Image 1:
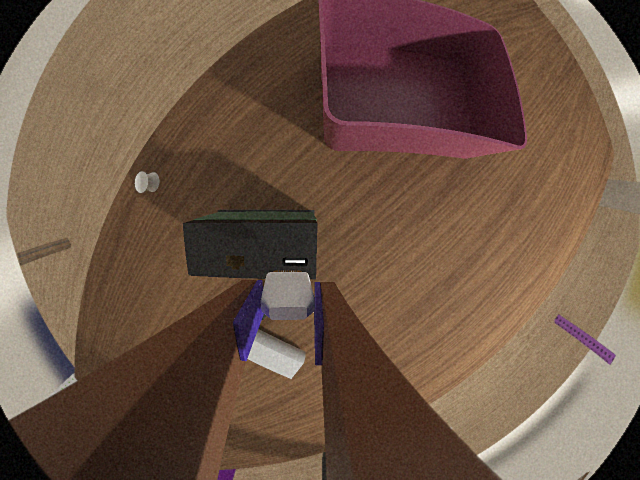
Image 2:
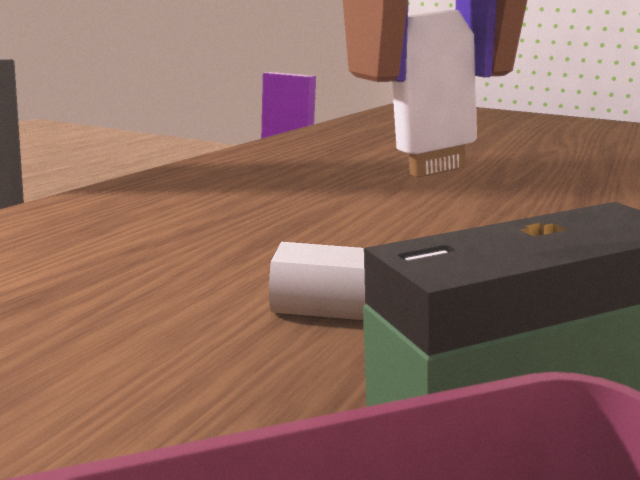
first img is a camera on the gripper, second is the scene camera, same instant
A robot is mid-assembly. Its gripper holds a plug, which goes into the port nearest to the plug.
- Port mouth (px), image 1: (295, 262)
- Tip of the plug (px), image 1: (287, 274)
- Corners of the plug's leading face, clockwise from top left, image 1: (272, 270), (302, 270), (302, 278), (273, 278)
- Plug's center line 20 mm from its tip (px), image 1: (287, 291)
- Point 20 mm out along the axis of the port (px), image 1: (294, 273)
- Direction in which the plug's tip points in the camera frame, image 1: [-0.14, -0.21, 0.97]
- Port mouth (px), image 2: (426, 252)
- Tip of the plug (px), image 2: (438, 170)
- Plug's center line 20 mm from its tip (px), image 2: (434, 93)
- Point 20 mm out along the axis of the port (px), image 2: (426, 179)
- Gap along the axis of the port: 21.9 mm
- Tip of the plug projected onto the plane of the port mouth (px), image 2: (438, 250)
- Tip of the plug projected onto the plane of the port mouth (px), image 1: (289, 261)
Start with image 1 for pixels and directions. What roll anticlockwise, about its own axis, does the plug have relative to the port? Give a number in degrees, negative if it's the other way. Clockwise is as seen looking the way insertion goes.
0
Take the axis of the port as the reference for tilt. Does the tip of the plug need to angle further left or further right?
Further right
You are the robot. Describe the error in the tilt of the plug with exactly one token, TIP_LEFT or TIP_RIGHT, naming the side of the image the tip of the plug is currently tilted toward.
TIP_LEFT
